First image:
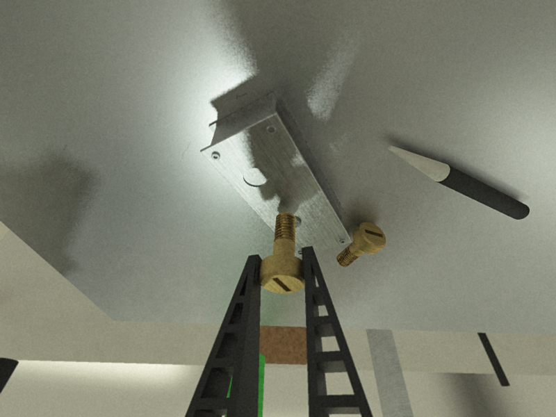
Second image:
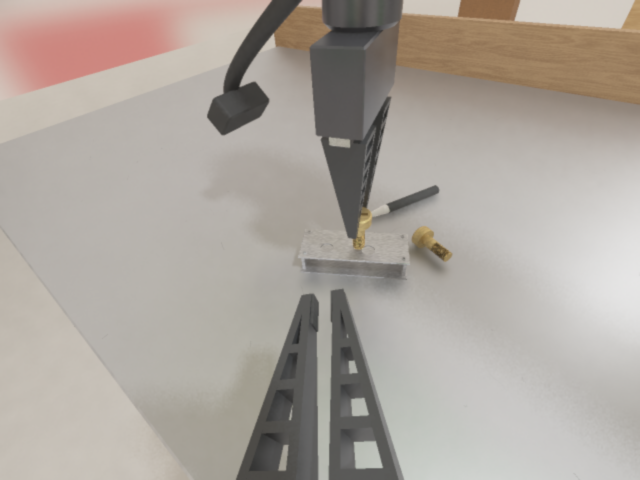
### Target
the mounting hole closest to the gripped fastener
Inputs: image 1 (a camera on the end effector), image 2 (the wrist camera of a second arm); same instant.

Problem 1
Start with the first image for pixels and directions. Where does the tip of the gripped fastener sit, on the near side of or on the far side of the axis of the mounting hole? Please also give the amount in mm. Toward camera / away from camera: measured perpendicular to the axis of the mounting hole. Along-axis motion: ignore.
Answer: near side, 9 mm

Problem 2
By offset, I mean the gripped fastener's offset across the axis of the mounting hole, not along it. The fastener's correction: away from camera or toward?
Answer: Away from the camera.

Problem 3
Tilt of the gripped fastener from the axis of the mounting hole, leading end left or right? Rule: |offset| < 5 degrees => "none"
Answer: none

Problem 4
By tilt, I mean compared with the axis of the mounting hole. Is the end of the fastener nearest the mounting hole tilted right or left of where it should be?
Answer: right

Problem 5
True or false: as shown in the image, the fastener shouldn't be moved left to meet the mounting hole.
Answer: True

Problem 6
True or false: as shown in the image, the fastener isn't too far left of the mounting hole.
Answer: False

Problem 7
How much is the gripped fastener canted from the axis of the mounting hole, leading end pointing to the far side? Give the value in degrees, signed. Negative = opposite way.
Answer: -1

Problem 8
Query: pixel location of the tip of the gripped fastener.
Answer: (285, 218)

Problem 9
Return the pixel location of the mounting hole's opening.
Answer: (291, 222)

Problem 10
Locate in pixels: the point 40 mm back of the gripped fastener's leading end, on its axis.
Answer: (282, 281)

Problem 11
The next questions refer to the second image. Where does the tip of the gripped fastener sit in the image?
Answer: (358, 245)

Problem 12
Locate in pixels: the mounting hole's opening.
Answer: (368, 250)

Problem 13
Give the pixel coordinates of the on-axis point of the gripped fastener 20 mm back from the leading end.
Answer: (358, 231)

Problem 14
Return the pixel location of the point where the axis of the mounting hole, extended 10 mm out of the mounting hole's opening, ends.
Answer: (368, 242)

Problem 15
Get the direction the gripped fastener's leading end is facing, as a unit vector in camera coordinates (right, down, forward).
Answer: [0.08, 0.69, 0.72]

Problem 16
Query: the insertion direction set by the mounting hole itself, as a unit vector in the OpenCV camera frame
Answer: [0.06, 0.72, 0.69]

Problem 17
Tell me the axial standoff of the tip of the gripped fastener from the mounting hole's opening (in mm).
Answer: 4 mm

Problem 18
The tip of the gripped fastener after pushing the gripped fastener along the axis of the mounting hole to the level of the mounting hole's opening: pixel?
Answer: (358, 248)

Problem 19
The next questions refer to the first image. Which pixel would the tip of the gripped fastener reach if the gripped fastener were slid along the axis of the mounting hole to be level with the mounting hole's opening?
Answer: (285, 212)

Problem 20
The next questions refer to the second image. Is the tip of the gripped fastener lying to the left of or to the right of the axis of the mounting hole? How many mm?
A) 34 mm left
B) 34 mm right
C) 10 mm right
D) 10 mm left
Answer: D

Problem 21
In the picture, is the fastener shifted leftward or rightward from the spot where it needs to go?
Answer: It's shifted leftward.

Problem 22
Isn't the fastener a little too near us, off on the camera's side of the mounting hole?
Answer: No

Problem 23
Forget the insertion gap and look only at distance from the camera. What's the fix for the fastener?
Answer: Move it toward the camera.
